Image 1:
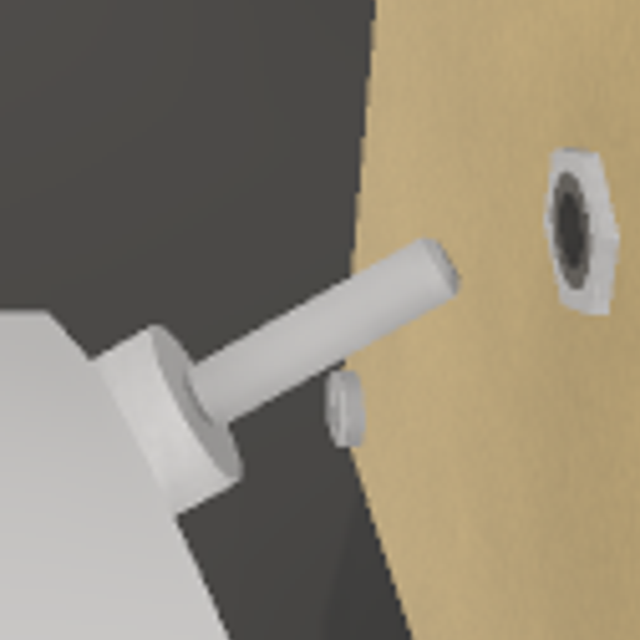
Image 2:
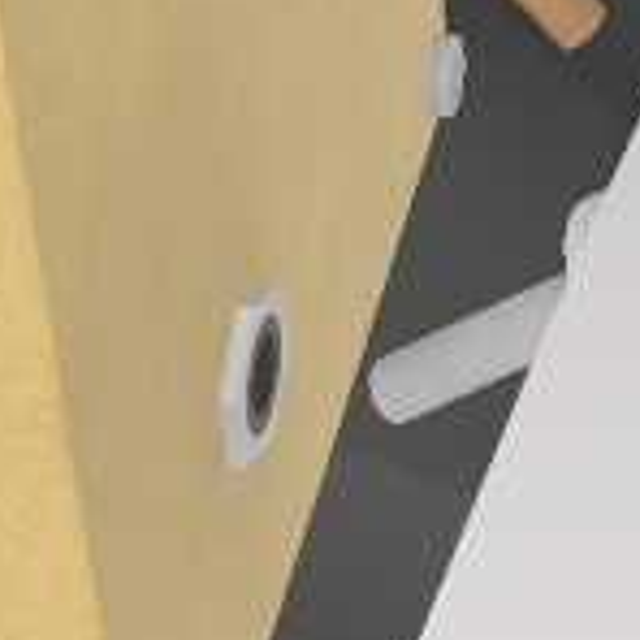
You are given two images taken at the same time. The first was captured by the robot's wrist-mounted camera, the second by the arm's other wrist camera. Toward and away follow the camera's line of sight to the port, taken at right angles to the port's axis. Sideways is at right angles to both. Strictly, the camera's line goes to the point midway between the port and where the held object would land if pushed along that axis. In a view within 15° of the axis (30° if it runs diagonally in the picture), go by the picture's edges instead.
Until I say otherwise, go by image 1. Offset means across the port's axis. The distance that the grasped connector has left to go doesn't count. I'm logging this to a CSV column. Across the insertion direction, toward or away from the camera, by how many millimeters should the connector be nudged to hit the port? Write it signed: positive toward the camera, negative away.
-1.0
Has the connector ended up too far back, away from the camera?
No
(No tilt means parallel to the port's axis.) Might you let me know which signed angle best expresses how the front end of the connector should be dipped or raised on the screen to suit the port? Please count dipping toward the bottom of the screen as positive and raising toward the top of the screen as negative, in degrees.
+26°
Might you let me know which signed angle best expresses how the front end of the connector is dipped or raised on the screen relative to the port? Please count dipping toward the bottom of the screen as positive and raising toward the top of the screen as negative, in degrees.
-26°
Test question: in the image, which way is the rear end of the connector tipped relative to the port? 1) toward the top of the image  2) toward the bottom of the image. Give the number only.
2
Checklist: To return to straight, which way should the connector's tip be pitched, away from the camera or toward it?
The tip should be pitched 21° away from the camera.
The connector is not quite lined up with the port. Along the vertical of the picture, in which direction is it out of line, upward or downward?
Downward
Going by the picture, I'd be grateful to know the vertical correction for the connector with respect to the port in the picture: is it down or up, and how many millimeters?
Up, 1.6 mm
